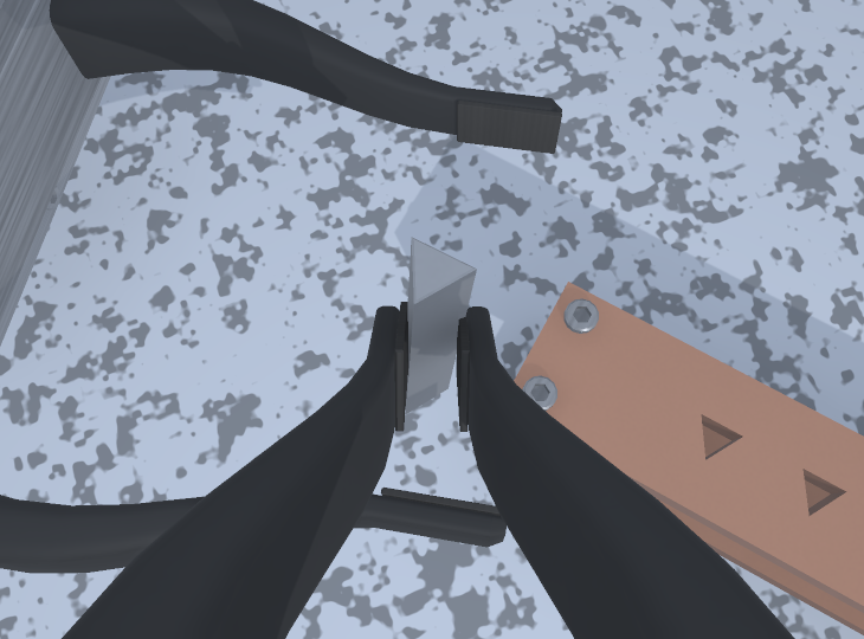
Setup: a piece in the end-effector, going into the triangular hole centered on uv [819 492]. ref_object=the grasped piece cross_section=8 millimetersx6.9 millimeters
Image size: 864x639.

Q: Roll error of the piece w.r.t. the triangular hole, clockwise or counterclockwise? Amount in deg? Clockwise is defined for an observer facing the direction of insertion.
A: 2° counterclockwise
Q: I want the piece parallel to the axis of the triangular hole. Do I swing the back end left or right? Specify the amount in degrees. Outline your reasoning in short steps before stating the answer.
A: Tip at [419, 390]
30 mm back along its center line: [427, 323]
If it were straight, that would be at [416, 344]
The difference has a component of 11.4 px right
At about 8.0 px/mm, that's 11.4 / 8.0 = 1.4 mm
Its back end leans asin(1.4 / 30) = 3° that way, so its tip points left
Final answer: 3° left
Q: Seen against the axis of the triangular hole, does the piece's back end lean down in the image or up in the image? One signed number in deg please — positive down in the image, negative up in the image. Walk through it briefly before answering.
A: Tip at [419, 390]
30 mm back along its center line: [427, 323]
If it were straight, that would be at [416, 344]
The difference has a component of 22.2 px up in the image
At about 7.74 px/mm, that's 22.2 / 7.74 = 2.9 mm
Its back end leans asin(2.9 / 30) = 6° that way, so its tip points down in the image
Final answer: -6
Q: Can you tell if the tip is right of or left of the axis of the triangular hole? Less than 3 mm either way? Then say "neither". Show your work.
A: Tip at [419, 390], triangular hole at [819, 492]
Gap along the axis ≈ 27.3 mm
Pushed straight in, it lands at [421, 416]
Its miss has a component of 393.6 px left
Scale that way ≈ 5.28 px/mm
Offset = 393.6 / 5.28 = 74.5 mm
Final answer: left
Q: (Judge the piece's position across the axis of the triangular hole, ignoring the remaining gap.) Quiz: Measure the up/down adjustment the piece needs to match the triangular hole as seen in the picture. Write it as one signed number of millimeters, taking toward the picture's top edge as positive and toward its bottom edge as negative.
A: -14.2 mm
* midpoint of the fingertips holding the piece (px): [432, 337]
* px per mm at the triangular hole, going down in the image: 5.5
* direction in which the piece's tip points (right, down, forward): [-0.04, 0.36, 0.93]
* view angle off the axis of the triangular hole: 25°
